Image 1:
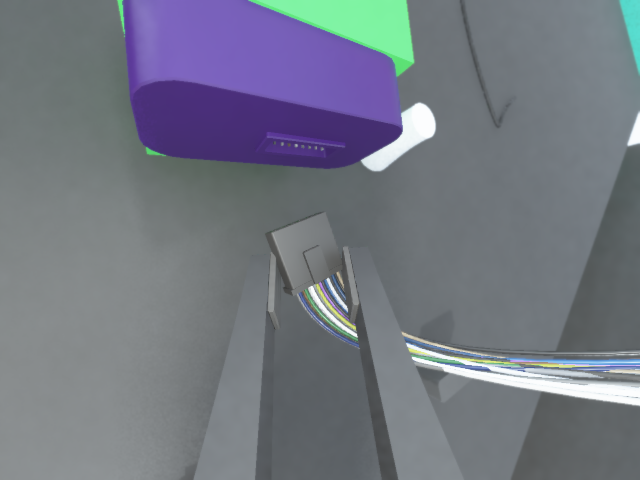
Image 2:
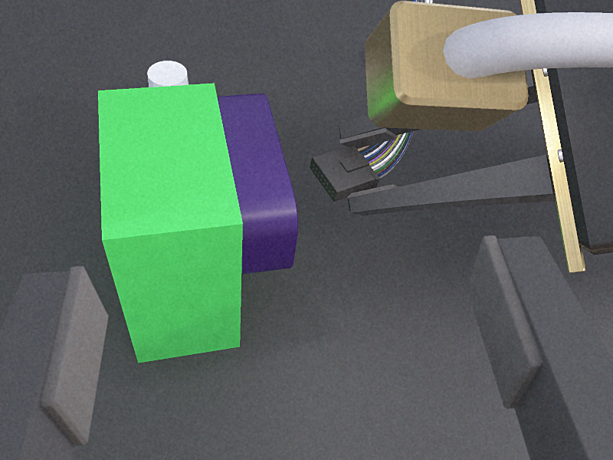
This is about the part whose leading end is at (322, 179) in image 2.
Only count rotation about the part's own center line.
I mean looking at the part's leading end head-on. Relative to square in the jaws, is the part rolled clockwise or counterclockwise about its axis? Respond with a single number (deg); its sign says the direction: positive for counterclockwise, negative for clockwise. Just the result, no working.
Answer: +28
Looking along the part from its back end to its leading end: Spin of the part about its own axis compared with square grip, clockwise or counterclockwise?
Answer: clockwise
